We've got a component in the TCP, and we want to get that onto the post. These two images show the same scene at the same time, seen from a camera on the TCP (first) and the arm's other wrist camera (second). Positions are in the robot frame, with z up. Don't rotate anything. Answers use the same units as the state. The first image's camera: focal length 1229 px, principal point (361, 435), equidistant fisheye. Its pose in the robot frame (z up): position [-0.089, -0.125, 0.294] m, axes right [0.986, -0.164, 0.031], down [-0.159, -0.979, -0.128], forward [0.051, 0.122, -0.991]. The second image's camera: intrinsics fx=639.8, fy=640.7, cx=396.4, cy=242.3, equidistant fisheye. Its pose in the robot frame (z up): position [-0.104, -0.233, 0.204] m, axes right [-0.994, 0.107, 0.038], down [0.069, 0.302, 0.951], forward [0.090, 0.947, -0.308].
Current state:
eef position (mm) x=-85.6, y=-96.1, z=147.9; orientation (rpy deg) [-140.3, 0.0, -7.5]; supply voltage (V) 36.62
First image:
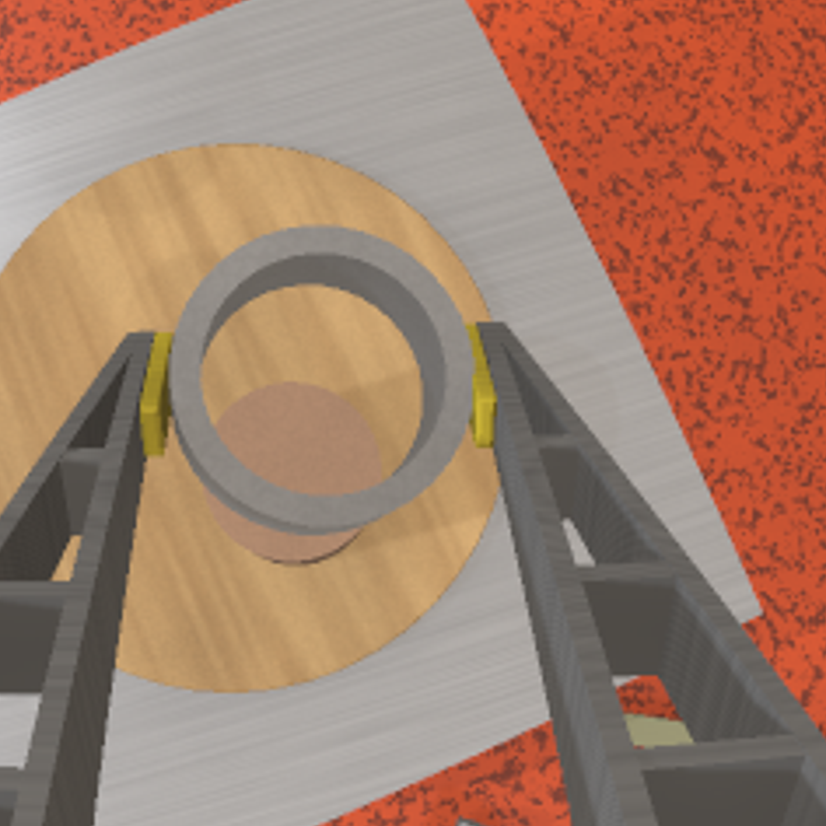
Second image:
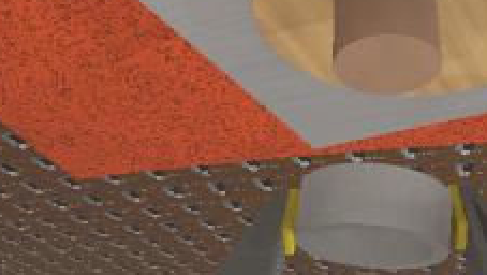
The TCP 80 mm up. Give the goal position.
x=-85.6, y=-96.1, z=227.9

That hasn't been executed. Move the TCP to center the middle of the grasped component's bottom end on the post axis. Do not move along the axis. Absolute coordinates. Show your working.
Now at x=-85.6, y=-96.1, z=147.9
Move by x=-4.1, y=-5.7, z=0.0
x: -85.6 - 4.1 = -89.7
y: -96.1 - 5.7 = -101.8
z: 147.9 + 0.0 = 147.9
So: x=-89.7, y=-101.8, z=147.9
